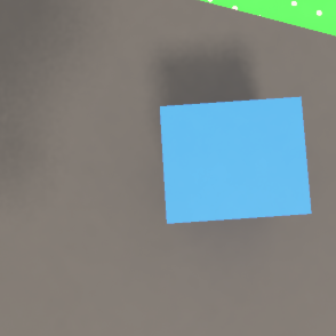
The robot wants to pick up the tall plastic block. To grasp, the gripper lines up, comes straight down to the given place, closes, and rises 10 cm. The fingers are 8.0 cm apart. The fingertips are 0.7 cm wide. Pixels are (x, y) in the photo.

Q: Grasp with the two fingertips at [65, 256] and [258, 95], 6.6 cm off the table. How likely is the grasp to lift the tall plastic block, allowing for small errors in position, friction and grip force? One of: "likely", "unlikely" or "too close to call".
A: unlikely
